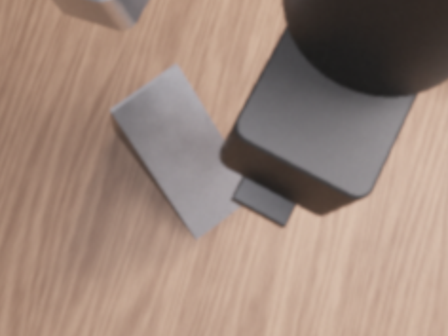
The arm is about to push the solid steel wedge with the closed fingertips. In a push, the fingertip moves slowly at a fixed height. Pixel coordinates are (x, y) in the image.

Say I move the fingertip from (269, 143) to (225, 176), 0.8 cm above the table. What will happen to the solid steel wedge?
It slides, and turns clockwise by about 20° (seen from above).
